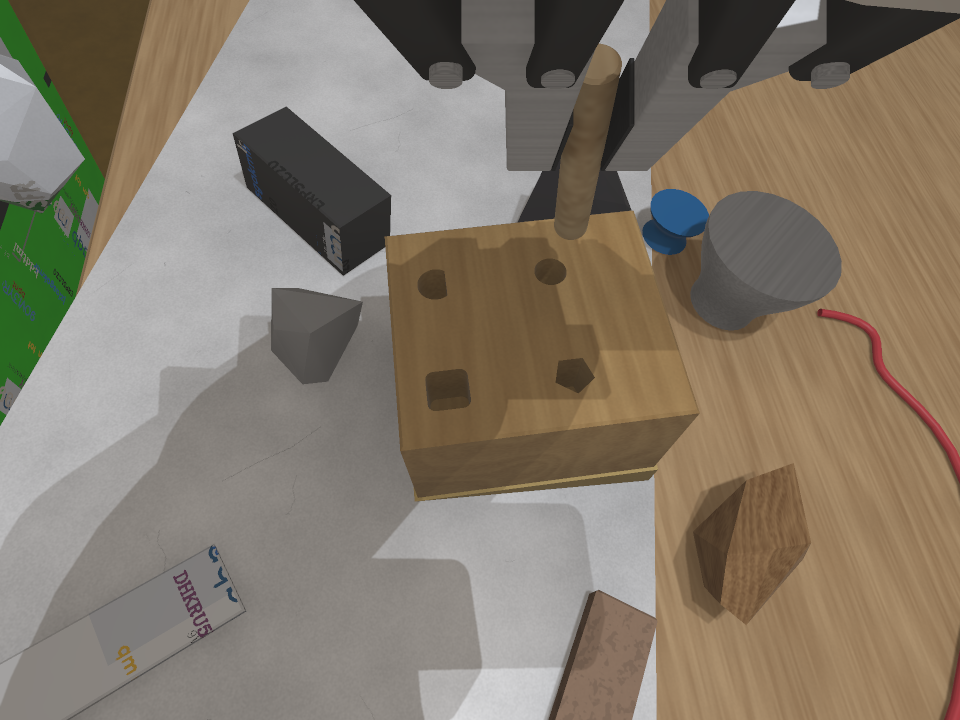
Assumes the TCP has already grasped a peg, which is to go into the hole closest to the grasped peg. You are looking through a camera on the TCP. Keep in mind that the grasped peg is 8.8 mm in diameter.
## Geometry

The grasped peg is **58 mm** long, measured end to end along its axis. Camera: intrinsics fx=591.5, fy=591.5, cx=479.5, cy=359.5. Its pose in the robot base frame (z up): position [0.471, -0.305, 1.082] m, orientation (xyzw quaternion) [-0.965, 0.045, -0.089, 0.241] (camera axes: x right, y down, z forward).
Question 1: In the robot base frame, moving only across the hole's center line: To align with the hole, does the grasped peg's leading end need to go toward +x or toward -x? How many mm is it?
-x, 4.1 mm

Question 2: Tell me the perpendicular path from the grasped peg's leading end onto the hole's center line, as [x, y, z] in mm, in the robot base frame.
[-4.1, -2.3, -0.6]

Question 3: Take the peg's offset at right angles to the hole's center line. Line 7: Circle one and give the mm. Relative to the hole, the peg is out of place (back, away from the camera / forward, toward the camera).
Back, away from the camera, 3.6 mm

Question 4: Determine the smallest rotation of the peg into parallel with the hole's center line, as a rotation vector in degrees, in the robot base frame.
[-11, 5, -2]

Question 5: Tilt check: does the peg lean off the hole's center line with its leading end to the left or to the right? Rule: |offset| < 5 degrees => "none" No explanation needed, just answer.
none

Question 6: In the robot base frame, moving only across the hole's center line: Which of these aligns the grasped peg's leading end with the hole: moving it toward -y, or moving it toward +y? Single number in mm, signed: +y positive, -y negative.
-2.3

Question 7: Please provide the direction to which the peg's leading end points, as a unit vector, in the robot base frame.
[0.24, 0.19, -0.95]

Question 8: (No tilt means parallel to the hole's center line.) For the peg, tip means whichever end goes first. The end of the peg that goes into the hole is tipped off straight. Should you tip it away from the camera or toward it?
toward

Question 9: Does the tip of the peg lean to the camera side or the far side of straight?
It leans to the far side, by 11.9°.

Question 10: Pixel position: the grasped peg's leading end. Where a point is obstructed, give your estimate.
(570, 226)

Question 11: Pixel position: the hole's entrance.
(550, 271)

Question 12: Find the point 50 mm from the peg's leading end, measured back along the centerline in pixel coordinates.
(591, 93)

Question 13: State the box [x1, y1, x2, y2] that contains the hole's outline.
[534, 258, 566, 284]

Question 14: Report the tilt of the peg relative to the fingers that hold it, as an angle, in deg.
16.6 degrees

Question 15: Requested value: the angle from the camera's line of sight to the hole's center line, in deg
36.5 degrees

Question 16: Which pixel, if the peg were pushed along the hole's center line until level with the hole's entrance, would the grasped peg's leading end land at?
(563, 263)

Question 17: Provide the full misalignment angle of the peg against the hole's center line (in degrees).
12.0 degrees
